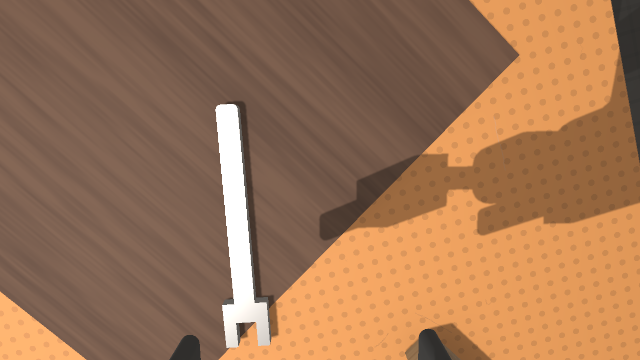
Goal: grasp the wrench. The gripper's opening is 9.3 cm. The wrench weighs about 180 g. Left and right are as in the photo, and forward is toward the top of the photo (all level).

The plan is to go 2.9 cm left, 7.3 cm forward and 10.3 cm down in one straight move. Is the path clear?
Yes.
